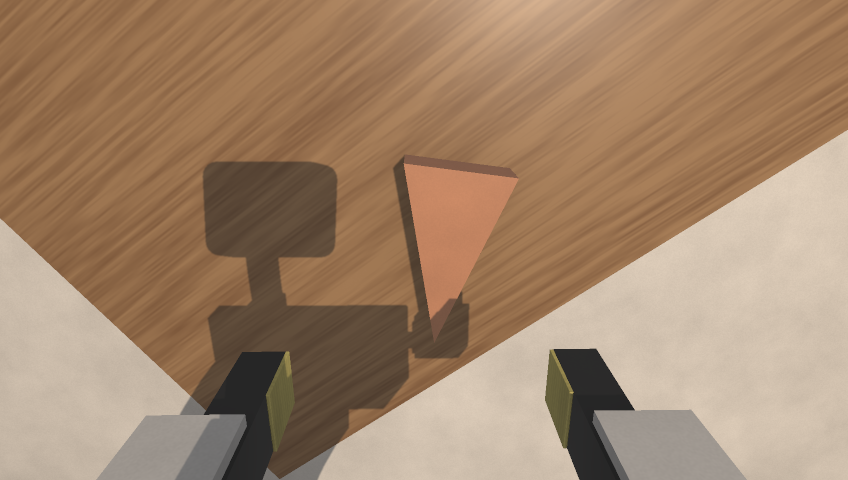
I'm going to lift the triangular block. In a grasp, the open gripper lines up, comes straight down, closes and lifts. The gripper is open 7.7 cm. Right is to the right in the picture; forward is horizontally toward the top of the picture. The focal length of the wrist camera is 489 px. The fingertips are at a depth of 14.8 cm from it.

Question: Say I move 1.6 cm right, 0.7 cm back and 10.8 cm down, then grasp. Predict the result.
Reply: It's held firmly, and lifts cleanly.

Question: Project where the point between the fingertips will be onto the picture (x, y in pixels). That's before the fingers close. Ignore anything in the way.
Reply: [449, 261]

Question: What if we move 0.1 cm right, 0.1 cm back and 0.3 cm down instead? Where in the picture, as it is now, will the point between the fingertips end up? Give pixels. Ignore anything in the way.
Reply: [422, 372]

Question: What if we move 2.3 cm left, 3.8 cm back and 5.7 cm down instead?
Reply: [368, 372]

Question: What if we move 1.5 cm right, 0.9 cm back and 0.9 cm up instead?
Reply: [472, 419]

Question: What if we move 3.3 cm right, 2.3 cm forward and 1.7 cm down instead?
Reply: [524, 282]

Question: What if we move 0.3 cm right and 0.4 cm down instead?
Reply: [430, 368]

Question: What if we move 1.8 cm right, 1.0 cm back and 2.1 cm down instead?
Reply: [470, 364]

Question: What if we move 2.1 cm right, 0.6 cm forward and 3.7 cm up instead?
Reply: [512, 449]
